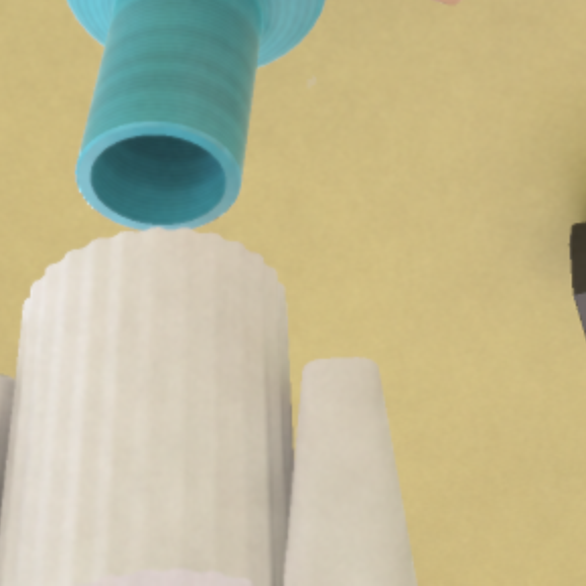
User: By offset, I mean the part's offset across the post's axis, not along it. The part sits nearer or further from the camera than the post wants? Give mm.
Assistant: Further, 2 mm.
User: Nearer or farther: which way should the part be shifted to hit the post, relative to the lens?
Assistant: Nearer
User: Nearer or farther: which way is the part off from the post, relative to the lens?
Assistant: Farther
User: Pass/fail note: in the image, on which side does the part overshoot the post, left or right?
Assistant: Right
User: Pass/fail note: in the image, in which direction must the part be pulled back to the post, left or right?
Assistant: Left
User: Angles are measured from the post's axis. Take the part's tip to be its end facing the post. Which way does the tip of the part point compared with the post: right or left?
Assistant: Left
